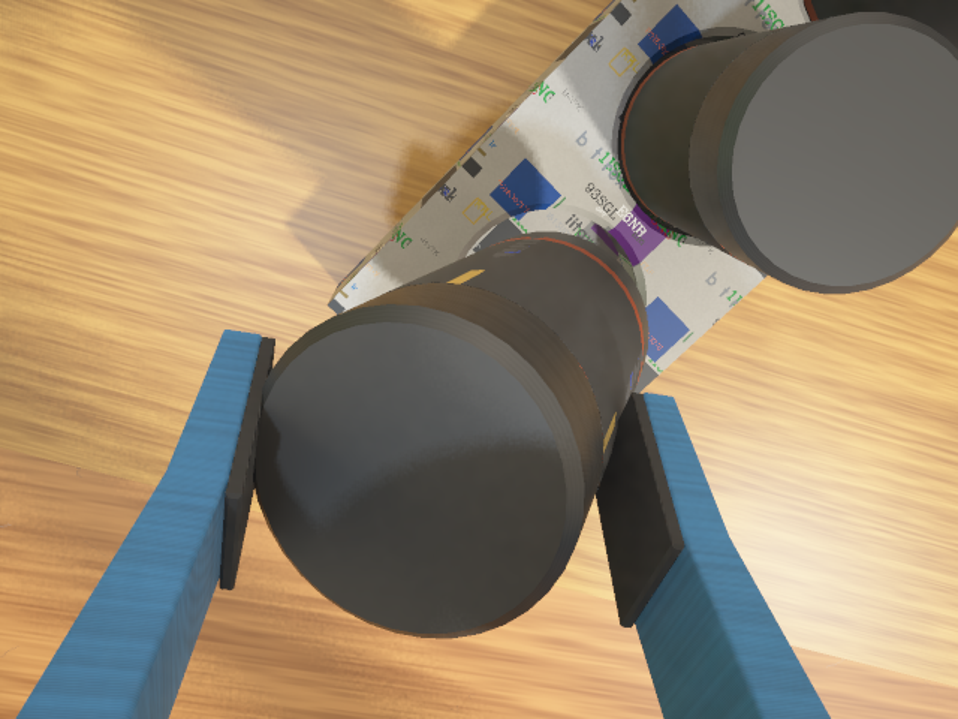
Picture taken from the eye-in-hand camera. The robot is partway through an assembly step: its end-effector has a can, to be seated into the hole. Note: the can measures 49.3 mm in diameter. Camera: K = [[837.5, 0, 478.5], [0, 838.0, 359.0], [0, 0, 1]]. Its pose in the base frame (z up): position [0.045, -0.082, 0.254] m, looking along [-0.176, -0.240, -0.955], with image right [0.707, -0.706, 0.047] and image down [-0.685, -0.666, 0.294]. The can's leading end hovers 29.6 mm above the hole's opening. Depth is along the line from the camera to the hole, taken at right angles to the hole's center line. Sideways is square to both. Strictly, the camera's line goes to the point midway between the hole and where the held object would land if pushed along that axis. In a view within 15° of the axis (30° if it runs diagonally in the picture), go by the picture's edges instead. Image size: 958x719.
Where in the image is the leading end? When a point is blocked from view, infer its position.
(547, 331)
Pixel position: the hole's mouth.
(546, 305)
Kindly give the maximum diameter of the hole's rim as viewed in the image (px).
189 px
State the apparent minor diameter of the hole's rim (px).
180 px
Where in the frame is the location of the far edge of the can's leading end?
(584, 413)
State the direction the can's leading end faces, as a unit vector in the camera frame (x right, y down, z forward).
[0.28, -0.24, 0.93]
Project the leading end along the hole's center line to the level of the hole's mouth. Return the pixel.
(534, 303)
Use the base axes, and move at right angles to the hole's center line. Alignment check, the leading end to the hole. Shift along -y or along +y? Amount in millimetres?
-y, 3 mm
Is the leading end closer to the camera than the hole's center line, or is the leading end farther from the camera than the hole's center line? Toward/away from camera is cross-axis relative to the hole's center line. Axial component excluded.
closer
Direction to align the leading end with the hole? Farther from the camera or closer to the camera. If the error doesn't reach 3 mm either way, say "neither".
neither
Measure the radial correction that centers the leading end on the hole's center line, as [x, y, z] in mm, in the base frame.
[2.0, -2.8, 0.0]
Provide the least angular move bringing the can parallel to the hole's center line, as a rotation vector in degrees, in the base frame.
[15, 12, 0]
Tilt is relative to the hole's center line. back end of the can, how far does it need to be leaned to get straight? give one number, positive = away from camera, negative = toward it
+11°
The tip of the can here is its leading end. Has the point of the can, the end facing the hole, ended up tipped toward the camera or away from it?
Away from it
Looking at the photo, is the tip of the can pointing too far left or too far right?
It's pointing too far right.
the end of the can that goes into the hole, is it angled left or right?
right
